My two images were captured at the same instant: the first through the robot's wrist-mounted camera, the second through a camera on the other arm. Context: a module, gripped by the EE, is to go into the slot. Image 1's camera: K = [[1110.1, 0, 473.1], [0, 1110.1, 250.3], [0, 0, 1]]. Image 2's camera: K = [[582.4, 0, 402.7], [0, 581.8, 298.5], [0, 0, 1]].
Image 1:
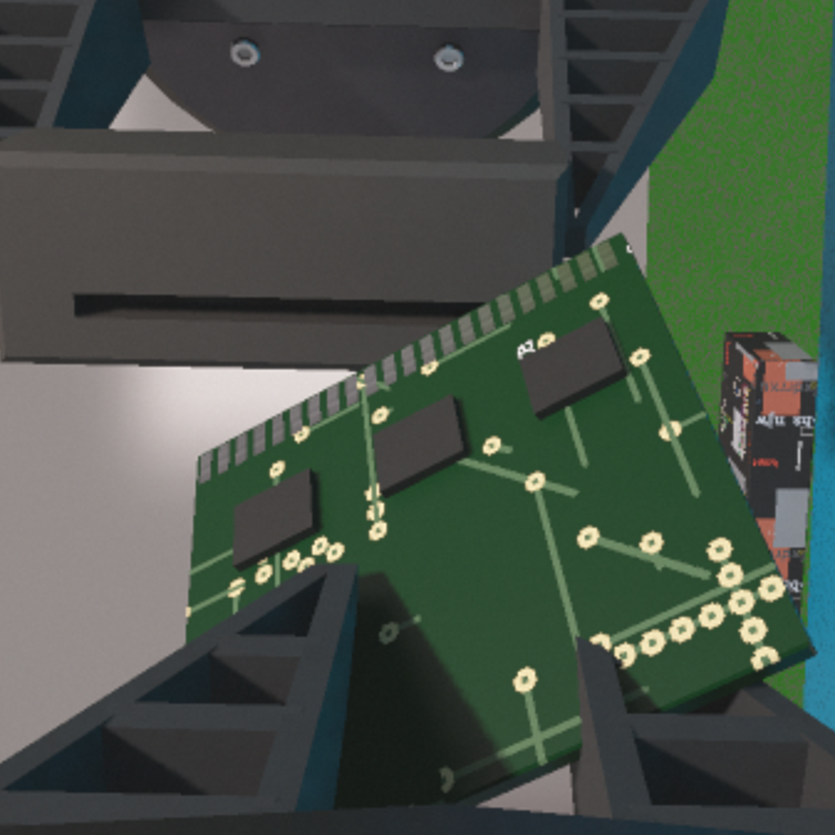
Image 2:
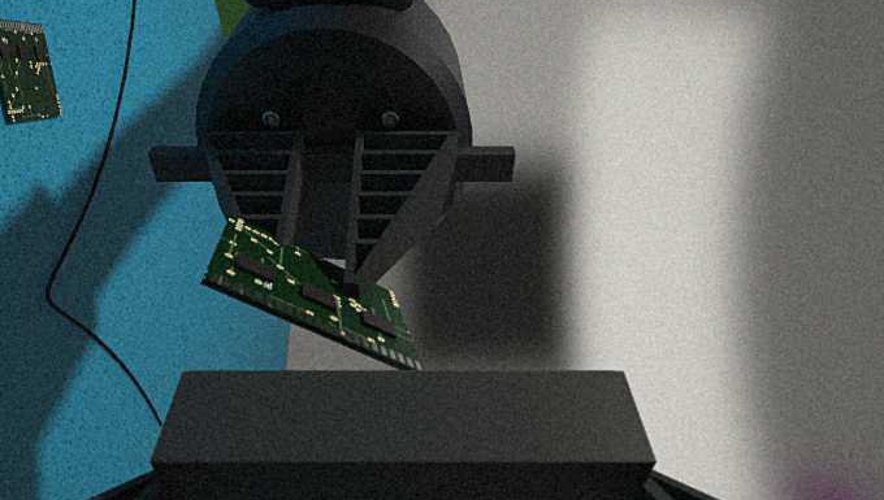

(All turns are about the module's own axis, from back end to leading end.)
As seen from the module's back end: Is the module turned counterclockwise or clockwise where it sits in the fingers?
counterclockwise
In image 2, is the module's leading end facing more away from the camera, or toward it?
toward
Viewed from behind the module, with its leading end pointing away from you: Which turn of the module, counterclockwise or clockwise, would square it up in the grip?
clockwise
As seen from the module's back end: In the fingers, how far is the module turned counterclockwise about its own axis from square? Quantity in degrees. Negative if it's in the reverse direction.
30
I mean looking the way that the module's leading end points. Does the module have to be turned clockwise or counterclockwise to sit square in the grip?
clockwise
